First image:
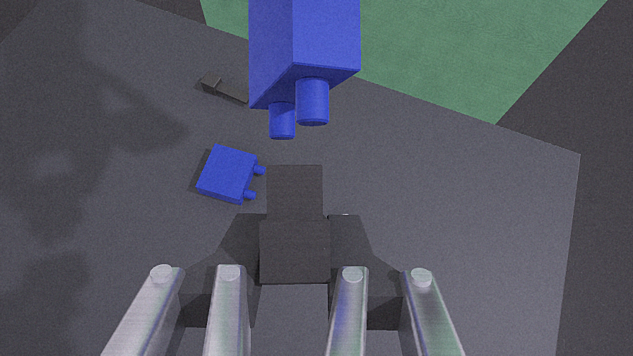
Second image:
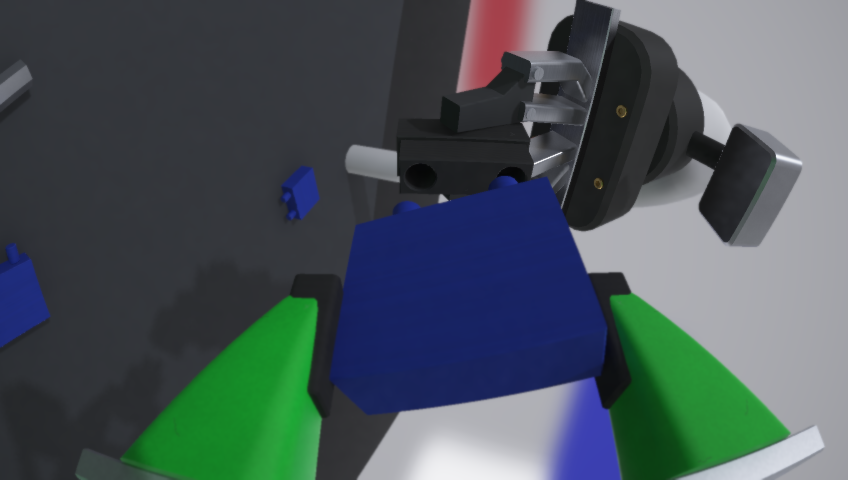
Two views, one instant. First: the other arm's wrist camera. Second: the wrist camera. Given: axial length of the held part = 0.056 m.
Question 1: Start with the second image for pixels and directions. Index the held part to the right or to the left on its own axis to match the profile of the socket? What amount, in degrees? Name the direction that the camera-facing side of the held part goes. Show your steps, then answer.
Across its tip, its midline runs from (394, 215) to (517, 184)
Matched to the socket, that would run from (389, 198) to (517, 201)
So it's rolled about 19° to the left
Final answer: right, 19°

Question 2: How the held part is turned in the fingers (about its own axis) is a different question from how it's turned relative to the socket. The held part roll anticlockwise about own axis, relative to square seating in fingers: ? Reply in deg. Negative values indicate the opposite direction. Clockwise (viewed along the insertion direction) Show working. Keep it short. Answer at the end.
Across its tip, its midline runs from (394, 215) to (517, 184)
Square in the fingers, that would run from (389, 199) to (517, 200)
So it's rolled about 18° anticlockwise
Final answer: 18

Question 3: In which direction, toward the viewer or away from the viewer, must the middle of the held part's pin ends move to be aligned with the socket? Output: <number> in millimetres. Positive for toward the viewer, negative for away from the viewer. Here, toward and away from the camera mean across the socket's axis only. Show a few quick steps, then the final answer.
The second image: tip at (454, 199), socket at (466, 178)
The first image: tip at (295, 131), socket at (295, 169)
Let g be the gap along the axis, d the offset away from the second image's camera, and s the offset to the right in the second image
s ≈ -4.2 mm
In the second image it looks 5.4 mm out along the axis: 0.55 g + 0.84 d + 0.03 s = 5.4
In the first image it looks 11.1 mm out along the axis: 1.0 g + 0.01 d + 0.06 s = 11.1
Solving: g = 11.4 mm, d = -0.9 mm
Final answer: -0.9

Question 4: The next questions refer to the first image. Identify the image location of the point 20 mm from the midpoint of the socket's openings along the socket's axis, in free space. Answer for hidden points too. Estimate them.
(295, 99)

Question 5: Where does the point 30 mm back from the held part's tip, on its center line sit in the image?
(294, 31)

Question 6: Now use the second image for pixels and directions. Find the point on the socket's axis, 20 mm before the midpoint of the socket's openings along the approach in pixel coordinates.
(472, 219)

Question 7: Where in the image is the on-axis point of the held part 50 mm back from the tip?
(468, 353)

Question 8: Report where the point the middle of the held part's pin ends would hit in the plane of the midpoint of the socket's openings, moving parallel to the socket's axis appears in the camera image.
(452, 178)

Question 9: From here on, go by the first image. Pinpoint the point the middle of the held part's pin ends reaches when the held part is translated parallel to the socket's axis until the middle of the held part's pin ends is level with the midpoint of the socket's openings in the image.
(296, 170)

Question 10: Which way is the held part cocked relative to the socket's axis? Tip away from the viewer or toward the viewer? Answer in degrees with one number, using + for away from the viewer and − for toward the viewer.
0
